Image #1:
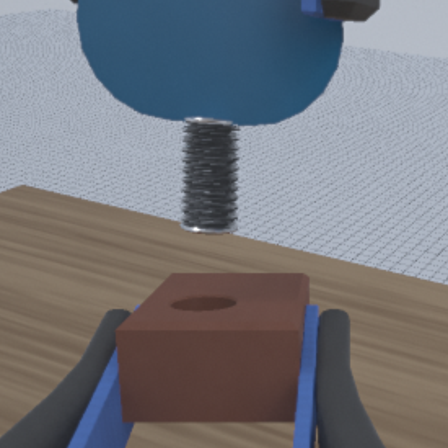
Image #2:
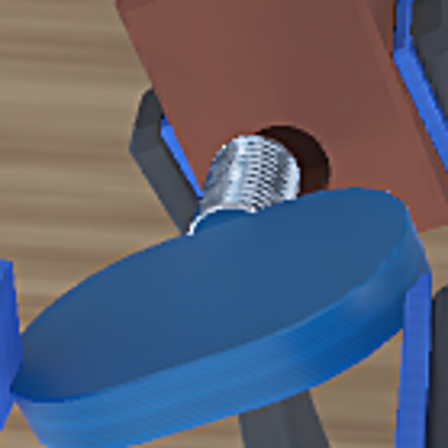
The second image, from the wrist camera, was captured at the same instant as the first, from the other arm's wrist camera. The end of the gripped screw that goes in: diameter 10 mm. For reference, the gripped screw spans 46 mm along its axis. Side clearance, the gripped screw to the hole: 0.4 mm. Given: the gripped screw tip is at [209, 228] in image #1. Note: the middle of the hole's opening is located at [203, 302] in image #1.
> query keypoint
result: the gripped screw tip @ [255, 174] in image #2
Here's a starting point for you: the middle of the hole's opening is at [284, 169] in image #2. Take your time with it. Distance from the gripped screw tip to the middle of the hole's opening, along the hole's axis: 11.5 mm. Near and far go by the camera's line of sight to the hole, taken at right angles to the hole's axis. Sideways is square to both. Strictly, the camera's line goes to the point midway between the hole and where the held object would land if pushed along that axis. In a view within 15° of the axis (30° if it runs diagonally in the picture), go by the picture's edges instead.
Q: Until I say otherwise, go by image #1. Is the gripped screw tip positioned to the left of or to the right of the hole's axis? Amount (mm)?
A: right, 1.5 mm
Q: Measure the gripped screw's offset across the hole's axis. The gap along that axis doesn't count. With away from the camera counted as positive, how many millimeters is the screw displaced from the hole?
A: 4.3 mm
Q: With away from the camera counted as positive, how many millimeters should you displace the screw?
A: -4.3 mm
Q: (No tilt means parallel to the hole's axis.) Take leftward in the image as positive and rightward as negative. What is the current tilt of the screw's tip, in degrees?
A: 4°
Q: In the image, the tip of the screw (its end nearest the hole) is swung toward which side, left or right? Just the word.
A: left
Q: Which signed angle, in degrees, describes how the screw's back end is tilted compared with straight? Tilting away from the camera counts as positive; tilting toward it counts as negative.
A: -3°
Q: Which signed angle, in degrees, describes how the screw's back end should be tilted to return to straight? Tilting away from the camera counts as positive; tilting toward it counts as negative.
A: +3°
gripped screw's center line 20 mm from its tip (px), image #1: [211, 105]
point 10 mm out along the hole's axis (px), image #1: [200, 242]
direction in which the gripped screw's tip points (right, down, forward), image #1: [-0.07, 0.95, 0.30]
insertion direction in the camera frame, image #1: [0.00, 0.96, 0.26]
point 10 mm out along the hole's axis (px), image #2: [268, 204]
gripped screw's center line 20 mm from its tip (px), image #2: [232, 256]
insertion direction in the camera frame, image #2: [0.12, -0.47, 0.88]
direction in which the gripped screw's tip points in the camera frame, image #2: [0.04, -0.48, 0.88]
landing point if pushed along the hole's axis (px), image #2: [275, 134]
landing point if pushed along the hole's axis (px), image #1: [212, 296]
